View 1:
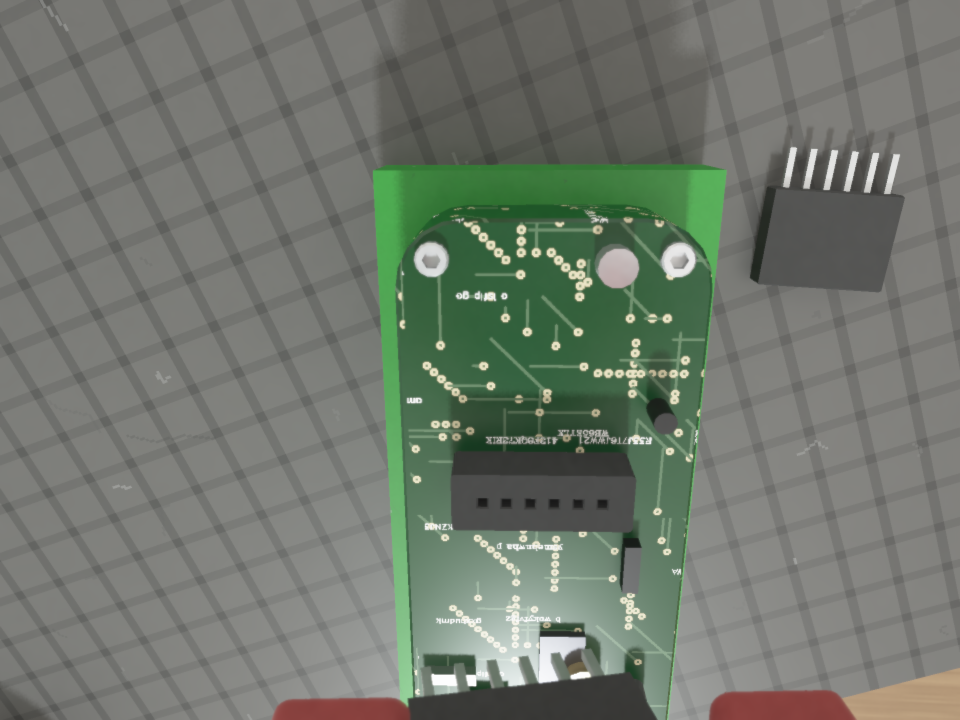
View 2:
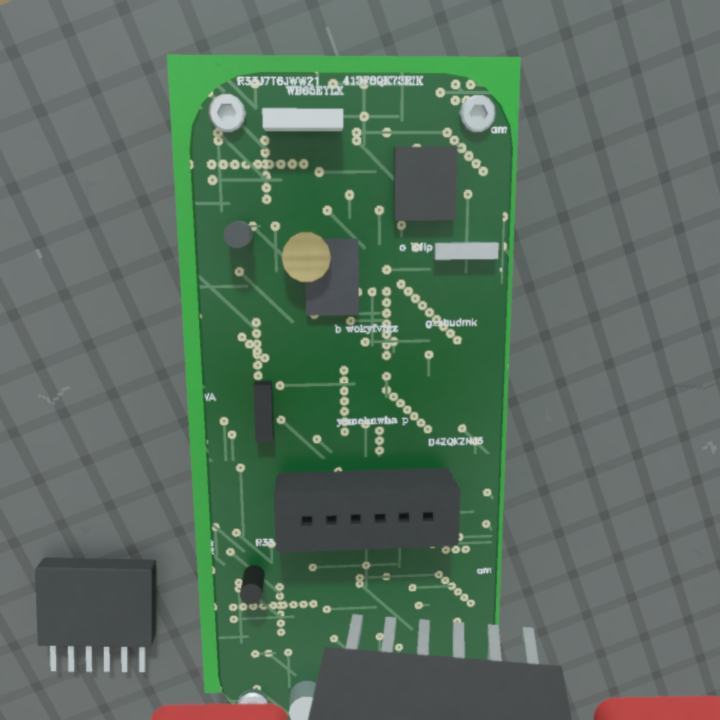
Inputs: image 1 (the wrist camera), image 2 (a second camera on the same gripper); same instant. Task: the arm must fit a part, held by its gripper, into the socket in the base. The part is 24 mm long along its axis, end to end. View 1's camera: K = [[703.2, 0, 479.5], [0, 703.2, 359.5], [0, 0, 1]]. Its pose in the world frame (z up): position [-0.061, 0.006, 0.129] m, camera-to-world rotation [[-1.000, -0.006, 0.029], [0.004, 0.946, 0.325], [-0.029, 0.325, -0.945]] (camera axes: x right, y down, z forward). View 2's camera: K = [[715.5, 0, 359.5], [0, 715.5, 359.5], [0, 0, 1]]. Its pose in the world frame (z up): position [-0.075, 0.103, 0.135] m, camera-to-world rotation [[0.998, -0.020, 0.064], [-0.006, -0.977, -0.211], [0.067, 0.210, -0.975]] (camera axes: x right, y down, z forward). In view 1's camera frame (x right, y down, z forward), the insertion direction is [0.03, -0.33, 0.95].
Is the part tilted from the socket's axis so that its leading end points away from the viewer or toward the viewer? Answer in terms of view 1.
away
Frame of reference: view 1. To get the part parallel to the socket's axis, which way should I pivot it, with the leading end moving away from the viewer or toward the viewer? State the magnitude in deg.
7 degrees toward
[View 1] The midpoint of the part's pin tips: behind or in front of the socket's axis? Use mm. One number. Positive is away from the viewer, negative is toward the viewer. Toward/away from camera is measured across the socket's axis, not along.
1.4
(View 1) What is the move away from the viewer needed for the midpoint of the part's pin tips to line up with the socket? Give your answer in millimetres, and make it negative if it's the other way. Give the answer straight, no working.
-1.4
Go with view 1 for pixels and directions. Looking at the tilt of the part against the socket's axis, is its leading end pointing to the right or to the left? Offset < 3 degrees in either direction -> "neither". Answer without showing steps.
left
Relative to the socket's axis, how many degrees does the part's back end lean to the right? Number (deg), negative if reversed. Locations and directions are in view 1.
11
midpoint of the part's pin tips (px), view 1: (507, 662)
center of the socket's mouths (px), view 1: (542, 503)
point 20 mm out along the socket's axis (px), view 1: (551, 591)
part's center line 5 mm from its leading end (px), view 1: (517, 692)
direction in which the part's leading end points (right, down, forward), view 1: [-0.16, -0.19, 0.97]
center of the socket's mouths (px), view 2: (367, 519)
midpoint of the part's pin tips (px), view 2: (441, 625)
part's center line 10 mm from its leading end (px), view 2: (439, 700)
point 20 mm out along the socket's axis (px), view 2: (381, 593)
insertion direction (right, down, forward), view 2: [-0.07, -0.21, 0.98]
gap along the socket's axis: 29.8 mm
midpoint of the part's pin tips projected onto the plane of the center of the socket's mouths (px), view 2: (404, 506)
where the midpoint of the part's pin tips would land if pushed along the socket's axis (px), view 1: (505, 514)
